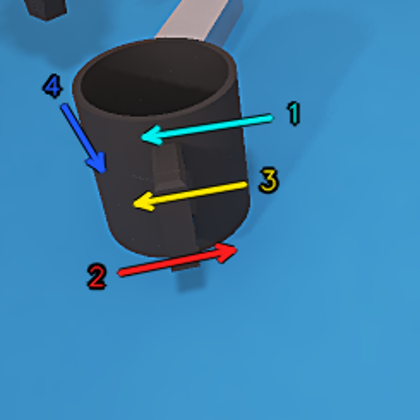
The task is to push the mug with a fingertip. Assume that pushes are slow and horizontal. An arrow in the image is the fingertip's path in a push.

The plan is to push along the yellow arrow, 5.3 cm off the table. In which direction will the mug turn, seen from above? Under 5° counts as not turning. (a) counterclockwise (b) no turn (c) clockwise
c
